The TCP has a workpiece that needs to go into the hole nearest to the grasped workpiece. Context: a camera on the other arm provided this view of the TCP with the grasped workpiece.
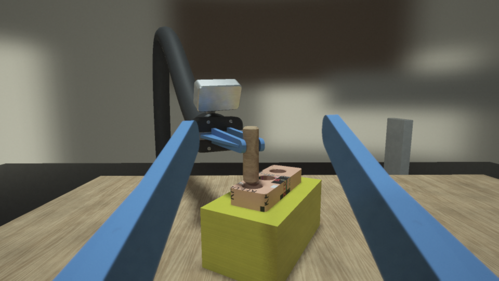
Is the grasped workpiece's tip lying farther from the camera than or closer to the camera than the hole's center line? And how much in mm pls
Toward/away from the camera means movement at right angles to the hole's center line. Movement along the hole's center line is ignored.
Can't tell exactly from this view: probably between 7.0 mm closer and 8.0 mm farther. A closer look or another angle would help.
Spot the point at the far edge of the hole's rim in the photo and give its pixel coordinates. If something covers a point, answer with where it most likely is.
(252, 182)
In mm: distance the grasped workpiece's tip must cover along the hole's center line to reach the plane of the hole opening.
2.9 mm
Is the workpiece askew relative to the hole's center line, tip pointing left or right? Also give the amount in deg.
0°
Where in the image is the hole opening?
(252, 185)
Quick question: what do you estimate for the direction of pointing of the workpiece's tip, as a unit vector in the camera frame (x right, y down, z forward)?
[0.00, 0.99, 0.15]
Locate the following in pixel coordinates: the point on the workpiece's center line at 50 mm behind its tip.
(250, 137)
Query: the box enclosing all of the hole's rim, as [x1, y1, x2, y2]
[242, 182, 262, 188]
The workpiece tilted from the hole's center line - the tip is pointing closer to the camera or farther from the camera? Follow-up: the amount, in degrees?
0°
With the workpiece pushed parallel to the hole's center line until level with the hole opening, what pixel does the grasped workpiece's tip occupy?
(250, 184)
